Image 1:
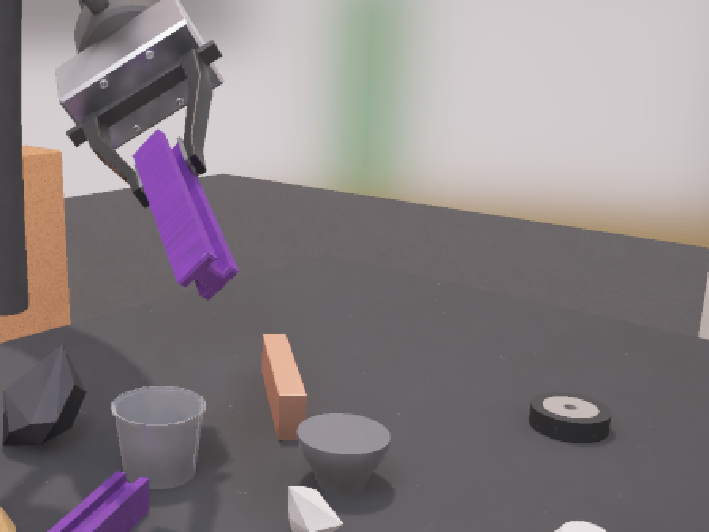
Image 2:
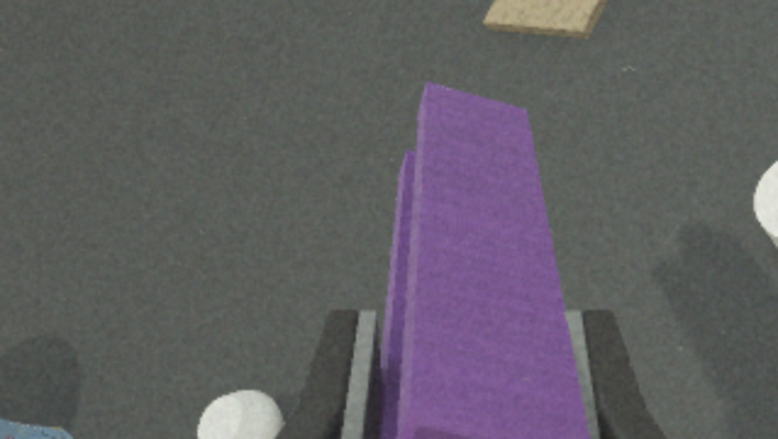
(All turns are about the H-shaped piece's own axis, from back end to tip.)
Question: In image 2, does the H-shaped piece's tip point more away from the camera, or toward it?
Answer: Away

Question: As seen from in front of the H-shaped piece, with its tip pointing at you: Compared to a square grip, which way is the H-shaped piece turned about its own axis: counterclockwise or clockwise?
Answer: Counterclockwise

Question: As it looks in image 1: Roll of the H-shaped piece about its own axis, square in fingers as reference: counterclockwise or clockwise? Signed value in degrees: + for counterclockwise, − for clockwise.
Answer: 17
